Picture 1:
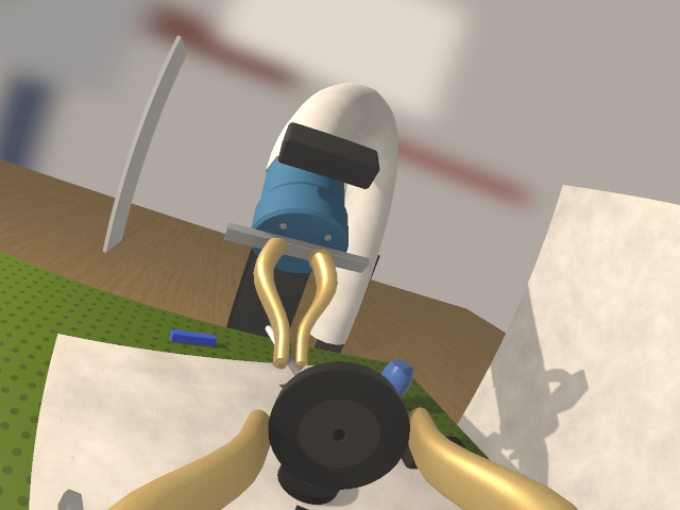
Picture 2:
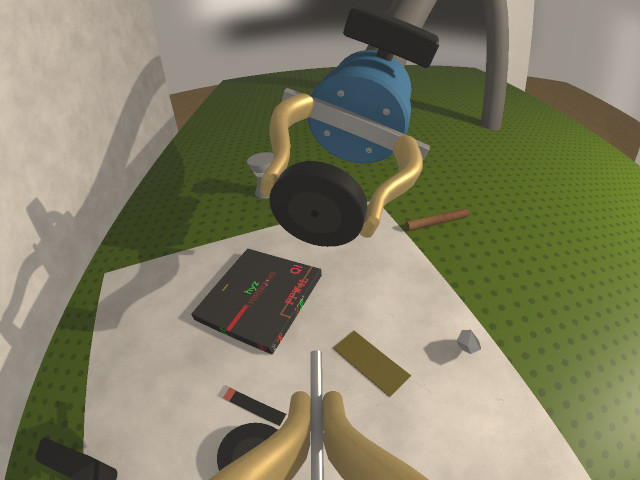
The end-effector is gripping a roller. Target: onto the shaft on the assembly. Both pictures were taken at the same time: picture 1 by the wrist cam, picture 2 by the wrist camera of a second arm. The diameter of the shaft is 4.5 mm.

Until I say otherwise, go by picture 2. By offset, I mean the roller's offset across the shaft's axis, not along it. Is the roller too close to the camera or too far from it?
Too close

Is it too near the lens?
Yes

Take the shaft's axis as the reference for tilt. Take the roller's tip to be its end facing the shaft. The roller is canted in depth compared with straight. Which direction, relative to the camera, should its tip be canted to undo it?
Away from the camera

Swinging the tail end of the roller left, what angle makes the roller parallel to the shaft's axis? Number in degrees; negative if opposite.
17.3

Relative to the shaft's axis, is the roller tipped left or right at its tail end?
Right
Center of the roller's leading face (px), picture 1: (338, 422)
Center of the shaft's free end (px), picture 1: (298, 373)
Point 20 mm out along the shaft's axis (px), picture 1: (306, 385)
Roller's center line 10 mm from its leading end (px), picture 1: (339, 435)
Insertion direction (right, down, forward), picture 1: [-0.32, 0.01, 0.95]
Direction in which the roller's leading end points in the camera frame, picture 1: [-0.01, 0.00, 1.00]
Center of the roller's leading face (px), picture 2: (314, 213)
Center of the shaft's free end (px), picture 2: (316, 352)
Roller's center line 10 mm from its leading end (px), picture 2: (320, 201)
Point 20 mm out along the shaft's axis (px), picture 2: (315, 307)
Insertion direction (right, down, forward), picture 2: [0.01, 0.81, -0.59]
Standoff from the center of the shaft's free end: 69.2 mm
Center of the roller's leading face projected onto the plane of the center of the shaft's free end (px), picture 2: (315, 350)
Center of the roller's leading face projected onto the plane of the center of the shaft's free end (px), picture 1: (299, 369)

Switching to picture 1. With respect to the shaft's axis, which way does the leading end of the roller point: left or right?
Right

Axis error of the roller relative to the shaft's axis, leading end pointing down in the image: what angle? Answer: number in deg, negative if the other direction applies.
-0.6
